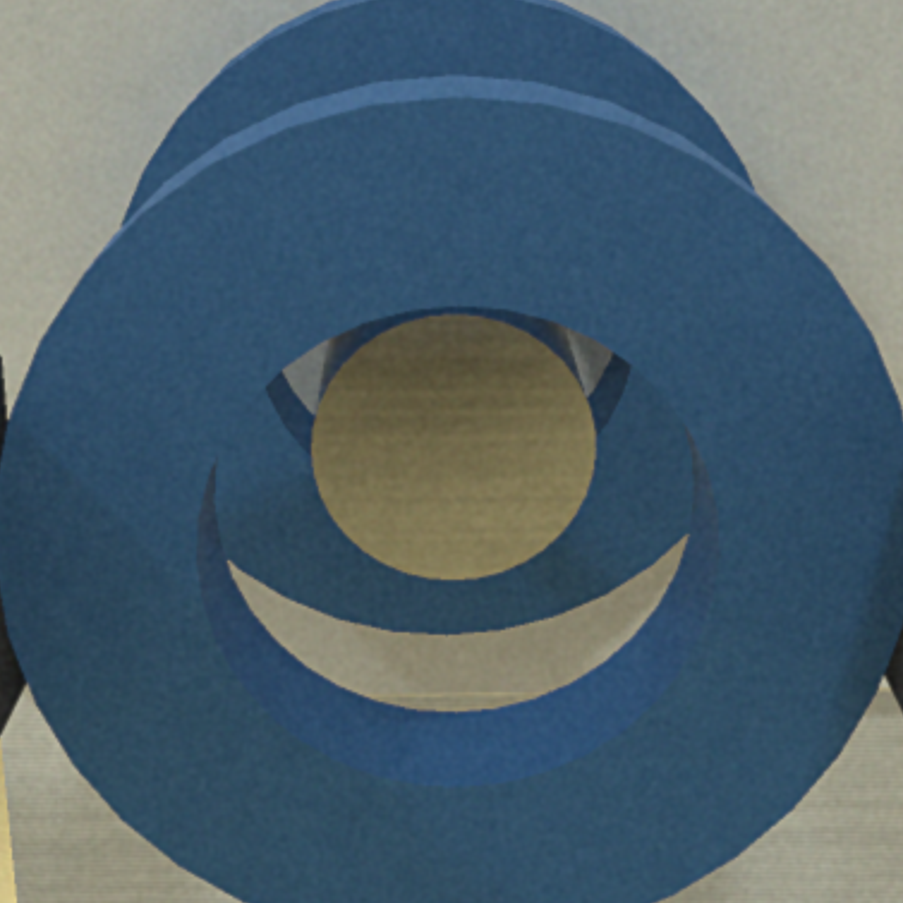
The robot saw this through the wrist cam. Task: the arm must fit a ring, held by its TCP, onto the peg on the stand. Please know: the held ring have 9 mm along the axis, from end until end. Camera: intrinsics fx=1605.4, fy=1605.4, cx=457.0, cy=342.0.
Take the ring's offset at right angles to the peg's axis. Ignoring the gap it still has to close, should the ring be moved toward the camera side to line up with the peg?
Yes
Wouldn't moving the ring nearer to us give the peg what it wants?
Yes
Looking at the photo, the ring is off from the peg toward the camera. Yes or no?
No
